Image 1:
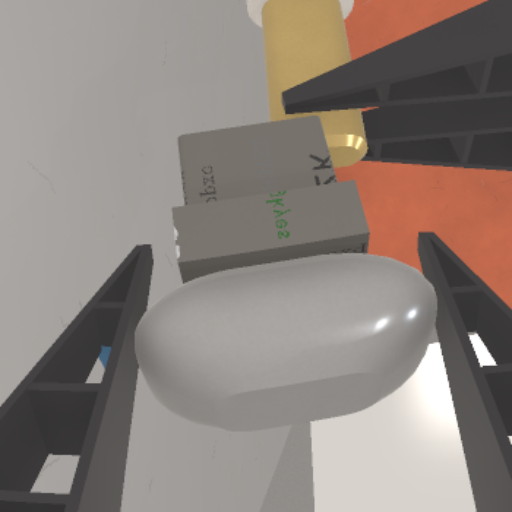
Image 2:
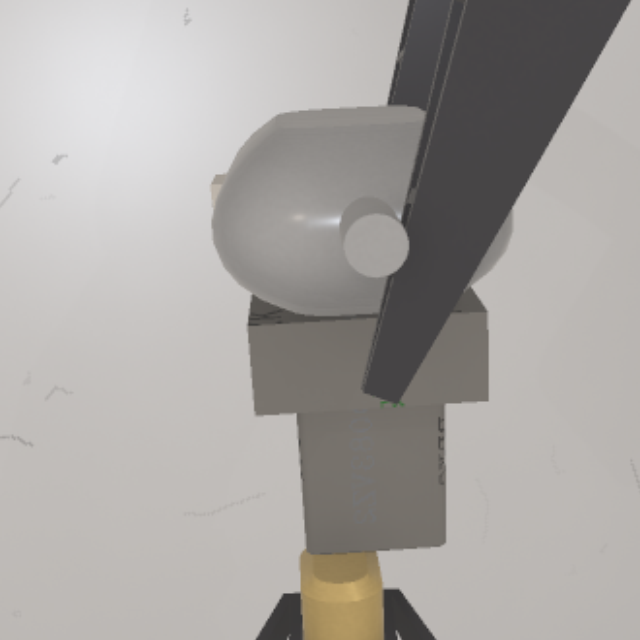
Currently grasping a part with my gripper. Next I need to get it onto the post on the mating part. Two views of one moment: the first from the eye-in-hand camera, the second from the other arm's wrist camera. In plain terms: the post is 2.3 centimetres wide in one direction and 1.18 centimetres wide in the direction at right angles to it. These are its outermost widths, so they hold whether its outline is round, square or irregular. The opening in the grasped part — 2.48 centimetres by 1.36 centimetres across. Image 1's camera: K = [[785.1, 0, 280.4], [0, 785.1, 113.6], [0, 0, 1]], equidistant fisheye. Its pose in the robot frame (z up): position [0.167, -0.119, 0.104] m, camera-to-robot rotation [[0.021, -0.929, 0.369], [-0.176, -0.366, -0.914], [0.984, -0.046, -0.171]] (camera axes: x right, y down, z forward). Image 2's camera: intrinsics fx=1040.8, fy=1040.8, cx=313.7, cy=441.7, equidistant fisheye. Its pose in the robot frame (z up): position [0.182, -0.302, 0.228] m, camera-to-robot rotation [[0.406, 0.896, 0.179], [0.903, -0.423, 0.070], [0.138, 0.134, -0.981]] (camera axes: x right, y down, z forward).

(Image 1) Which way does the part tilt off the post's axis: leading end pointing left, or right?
left

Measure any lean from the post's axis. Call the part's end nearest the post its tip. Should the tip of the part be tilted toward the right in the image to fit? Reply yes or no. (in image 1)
yes

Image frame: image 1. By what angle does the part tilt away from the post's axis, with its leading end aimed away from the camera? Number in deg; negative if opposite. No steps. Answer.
-1

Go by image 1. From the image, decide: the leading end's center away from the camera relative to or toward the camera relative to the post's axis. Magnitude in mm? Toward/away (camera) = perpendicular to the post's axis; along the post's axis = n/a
toward, 6.2 mm

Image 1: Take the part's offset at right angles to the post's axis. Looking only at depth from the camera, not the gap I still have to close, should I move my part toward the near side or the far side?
Toward the far side.

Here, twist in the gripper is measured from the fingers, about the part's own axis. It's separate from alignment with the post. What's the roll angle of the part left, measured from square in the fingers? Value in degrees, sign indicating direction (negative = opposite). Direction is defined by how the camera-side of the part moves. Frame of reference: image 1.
0
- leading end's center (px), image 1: [251, 154]
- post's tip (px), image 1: [321, 158]
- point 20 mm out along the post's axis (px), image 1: [329, 227]
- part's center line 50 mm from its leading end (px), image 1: [288, 350]
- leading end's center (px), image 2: [369, 504]
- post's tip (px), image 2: [339, 556]
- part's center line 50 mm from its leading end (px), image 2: [354, 194]
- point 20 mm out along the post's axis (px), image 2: [332, 426]
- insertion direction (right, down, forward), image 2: [0.05, 0.96, 0.29]
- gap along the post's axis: 1.8 mm
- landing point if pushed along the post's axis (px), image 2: [369, 515]
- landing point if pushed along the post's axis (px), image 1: [250, 148]

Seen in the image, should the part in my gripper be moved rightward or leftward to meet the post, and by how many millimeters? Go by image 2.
Leftward, 5.0 mm

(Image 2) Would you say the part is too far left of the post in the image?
No

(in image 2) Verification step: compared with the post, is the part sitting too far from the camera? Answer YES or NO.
YES

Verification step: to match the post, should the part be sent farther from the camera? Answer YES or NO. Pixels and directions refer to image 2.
NO
